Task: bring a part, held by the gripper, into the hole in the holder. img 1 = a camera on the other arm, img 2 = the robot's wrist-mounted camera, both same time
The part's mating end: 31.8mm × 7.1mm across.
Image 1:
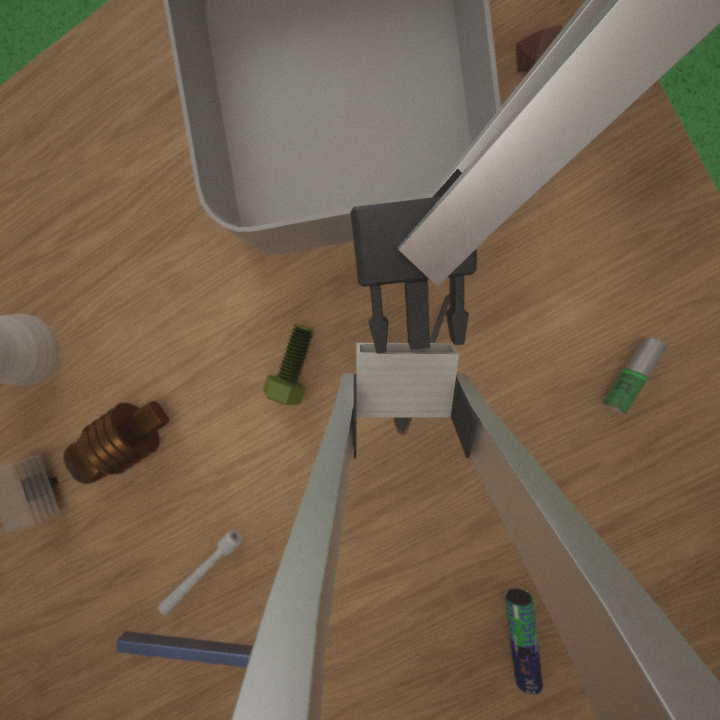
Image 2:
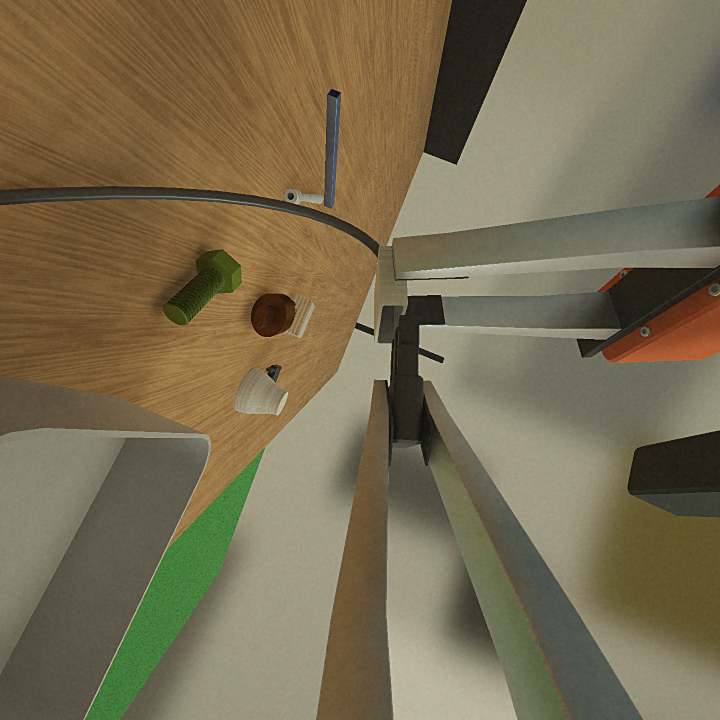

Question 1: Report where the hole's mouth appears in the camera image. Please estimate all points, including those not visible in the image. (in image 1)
[405, 348]

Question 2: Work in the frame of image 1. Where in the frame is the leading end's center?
[418, 345]

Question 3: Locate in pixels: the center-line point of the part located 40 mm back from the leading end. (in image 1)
[412, 216]

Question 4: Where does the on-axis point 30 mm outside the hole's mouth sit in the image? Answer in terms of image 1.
[411, 260]

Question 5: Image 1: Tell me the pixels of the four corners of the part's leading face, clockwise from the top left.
[375, 346], [459, 337], [464, 344], [376, 353]

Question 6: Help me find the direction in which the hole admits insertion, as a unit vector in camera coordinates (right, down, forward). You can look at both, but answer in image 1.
[0.00, 0.90, 0.43]

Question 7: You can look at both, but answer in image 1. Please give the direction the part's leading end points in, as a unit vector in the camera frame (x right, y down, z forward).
[0.11, 0.92, 0.38]

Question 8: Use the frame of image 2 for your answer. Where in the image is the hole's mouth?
[389, 326]

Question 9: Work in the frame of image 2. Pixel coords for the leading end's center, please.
[404, 330]

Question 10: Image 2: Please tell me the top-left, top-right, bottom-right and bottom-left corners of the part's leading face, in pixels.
[399, 314], [419, 316], [408, 342], [391, 341]

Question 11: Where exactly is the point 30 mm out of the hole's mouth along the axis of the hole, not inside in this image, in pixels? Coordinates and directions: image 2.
[390, 398]

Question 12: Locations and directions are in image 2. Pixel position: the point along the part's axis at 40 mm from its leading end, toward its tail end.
[400, 433]

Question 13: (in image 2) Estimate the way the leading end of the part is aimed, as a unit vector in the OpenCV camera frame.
[0.07, -0.96, 0.26]

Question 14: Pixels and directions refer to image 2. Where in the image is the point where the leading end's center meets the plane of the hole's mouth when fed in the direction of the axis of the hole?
[404, 322]

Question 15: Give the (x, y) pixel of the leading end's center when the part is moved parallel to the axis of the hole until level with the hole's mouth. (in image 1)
[418, 354]

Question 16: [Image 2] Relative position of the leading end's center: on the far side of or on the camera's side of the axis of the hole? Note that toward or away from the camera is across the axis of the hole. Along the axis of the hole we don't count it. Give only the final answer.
Camera's side

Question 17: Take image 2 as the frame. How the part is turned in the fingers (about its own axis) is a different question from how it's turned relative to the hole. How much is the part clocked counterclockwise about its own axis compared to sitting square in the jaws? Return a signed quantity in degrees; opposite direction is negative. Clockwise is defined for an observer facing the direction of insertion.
0

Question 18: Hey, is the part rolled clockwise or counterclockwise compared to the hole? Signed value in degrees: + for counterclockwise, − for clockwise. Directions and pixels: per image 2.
0

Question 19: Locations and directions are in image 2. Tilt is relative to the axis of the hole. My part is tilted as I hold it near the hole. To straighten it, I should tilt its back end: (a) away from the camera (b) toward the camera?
b

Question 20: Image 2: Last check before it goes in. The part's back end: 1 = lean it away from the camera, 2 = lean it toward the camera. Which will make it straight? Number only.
2

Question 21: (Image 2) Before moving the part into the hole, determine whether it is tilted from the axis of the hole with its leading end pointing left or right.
Right

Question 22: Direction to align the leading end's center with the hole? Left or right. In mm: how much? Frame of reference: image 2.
Left, 6.0 mm

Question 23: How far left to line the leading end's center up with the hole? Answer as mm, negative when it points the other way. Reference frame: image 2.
6.0

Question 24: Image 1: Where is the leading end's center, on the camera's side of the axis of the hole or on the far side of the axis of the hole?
Camera's side

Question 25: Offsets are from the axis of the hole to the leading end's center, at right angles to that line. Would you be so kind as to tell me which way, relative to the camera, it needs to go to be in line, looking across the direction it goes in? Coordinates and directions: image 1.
Away from the camera

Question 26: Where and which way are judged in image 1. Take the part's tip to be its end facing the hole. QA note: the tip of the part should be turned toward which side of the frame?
Left

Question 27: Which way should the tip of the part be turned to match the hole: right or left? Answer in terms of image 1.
Left
